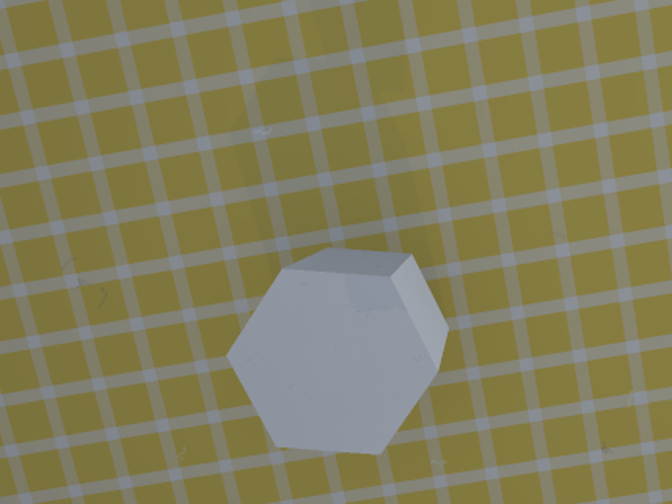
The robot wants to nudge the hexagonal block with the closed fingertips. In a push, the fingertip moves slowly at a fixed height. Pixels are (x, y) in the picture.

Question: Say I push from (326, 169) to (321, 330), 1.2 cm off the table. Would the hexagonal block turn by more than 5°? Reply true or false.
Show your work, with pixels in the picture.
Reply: In the picture, it goes mostly down.
The center of mass is at (351, 340). Projected to the push's height, it's at (357, 332).
The push's line passes left of the center of mass.
Pushing down, left of the center of mass, turns it counterclockwise.
Answer: true
